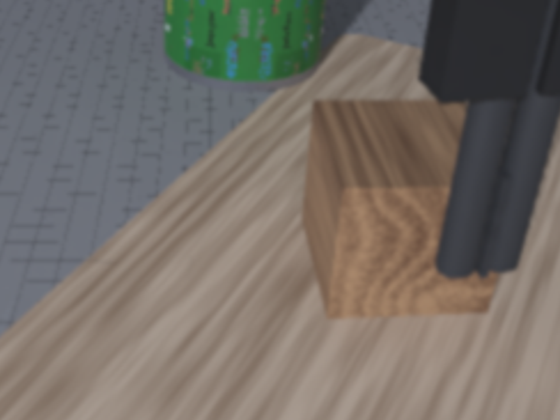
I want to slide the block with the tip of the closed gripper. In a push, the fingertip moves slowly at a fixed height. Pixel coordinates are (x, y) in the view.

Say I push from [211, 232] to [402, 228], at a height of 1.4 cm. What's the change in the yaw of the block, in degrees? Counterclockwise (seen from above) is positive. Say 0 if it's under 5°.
0
